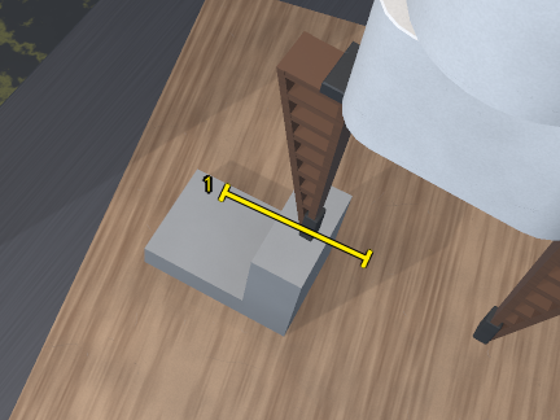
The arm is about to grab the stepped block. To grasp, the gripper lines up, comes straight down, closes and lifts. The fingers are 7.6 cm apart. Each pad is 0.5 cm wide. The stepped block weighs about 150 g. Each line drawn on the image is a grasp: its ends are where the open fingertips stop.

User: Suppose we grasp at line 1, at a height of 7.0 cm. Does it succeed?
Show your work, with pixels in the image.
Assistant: Open fingertips: (224, 192) and (366, 258)
Way in: clear.
Between the pads: nothing. They close 0.6 cm short of it.
Answer: No.
